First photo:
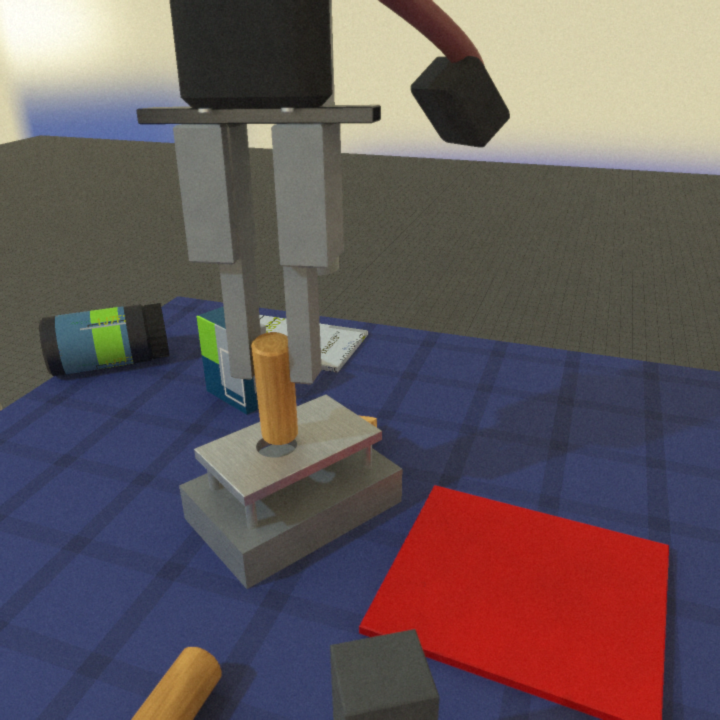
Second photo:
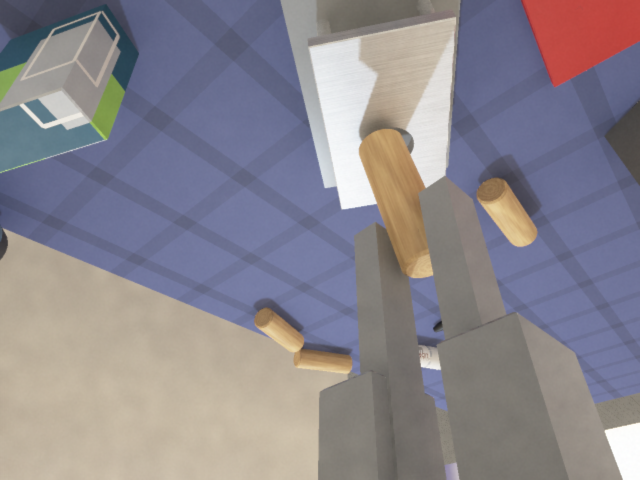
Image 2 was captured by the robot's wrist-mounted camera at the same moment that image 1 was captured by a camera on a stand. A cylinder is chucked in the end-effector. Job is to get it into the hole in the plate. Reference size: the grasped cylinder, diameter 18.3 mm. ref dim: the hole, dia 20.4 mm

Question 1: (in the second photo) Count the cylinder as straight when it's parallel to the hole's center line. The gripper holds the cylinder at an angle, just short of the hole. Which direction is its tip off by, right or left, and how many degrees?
Left, 7 degrees
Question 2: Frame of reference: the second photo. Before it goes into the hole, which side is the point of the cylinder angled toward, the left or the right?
It's angled toward the left.
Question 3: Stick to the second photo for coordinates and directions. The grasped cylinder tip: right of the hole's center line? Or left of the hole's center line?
Left
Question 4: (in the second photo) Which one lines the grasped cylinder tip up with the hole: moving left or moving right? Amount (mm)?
3.4 mm right
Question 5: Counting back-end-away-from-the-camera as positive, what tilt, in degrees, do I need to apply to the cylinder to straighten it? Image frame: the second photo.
-6 degrees
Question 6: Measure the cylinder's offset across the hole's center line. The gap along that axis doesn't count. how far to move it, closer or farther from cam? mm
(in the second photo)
farther, 5.2 mm
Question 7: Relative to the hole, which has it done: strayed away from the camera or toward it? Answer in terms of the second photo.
toward
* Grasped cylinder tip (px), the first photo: [280, 433]
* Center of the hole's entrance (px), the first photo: [276, 445]
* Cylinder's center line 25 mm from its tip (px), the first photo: [276, 396]
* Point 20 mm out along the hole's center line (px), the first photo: [273, 411]
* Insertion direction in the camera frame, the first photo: [0.01, 0.88, 0.47]
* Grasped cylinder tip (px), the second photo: [379, 144]
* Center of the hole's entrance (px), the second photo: [389, 147]
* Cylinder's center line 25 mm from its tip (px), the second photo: [399, 192]
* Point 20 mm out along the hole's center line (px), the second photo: [397, 182]
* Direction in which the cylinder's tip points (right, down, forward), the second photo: [-0.21, -0.81, 0.55]
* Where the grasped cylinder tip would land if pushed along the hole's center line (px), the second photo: [378, 140]
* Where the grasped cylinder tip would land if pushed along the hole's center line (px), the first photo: [280, 438]
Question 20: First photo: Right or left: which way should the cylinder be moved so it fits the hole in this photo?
left
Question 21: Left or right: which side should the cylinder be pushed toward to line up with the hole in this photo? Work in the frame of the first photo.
left
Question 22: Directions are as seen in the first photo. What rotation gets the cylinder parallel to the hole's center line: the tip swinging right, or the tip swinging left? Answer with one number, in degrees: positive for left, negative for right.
1
